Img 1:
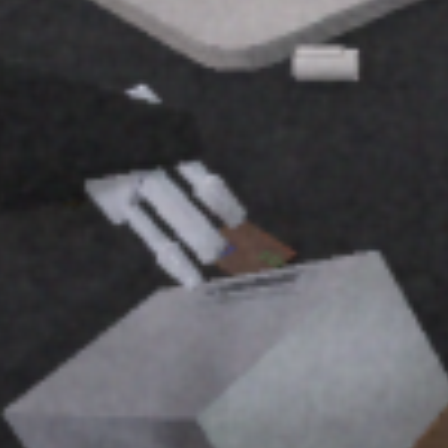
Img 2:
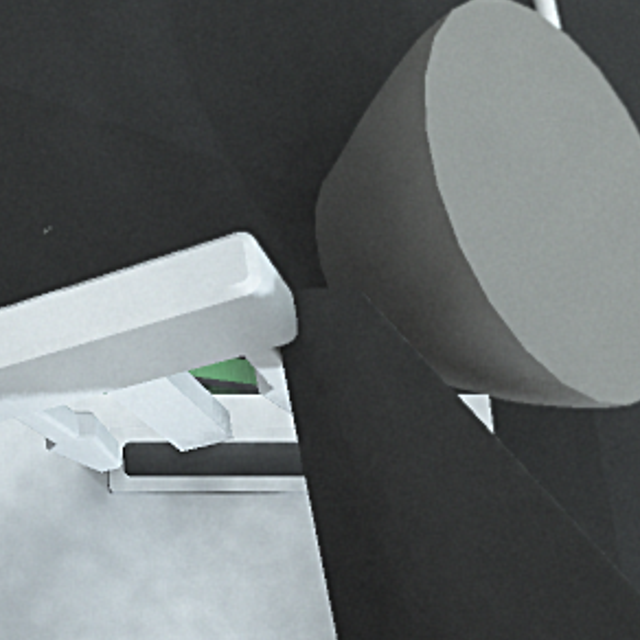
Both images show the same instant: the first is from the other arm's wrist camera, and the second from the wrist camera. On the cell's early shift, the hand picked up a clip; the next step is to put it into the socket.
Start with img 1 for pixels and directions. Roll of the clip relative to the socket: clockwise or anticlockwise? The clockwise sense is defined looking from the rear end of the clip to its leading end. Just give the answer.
Anticlockwise
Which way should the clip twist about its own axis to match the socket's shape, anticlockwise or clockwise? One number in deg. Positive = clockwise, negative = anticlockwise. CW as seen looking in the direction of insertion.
5.9
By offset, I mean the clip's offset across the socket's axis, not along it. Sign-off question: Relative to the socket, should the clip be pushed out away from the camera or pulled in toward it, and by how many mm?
In toward the camera, 7.7 mm
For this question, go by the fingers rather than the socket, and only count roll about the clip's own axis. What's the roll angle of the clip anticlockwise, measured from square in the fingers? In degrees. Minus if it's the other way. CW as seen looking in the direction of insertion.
4.8
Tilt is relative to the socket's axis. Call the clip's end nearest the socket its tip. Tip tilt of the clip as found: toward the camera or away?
As found, the tip is tilted 25.4° toward the camera.
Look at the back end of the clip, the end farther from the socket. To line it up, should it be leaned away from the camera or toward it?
Toward it
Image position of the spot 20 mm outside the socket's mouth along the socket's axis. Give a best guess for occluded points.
(210,216)
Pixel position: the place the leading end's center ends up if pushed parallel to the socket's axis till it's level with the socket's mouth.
(234,284)
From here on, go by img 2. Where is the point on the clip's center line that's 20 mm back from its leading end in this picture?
(150,384)
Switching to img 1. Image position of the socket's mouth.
(250,284)
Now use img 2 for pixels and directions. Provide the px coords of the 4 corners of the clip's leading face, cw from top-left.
(95,446), (323,388), (329,417), (98,473)
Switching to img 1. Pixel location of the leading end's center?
(217,254)
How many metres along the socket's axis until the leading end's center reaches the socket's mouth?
0.0089 m
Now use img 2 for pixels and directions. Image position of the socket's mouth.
(255,459)
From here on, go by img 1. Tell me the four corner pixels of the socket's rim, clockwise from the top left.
(200,296), (213,286), (306,270), (292,281)
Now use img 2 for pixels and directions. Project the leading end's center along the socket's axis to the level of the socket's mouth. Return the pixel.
(197,448)
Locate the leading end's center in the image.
(206,432)
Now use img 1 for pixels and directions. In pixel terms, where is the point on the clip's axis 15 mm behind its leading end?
(179,212)
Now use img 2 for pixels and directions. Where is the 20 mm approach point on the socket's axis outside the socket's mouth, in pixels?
(284,421)
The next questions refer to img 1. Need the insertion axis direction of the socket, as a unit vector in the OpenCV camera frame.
[0.47, 0.87, 0.13]
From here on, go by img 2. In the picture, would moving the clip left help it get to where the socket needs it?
No
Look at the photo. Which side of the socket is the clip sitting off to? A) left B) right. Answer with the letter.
A
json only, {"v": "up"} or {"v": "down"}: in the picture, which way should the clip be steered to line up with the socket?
{"v": "down"}
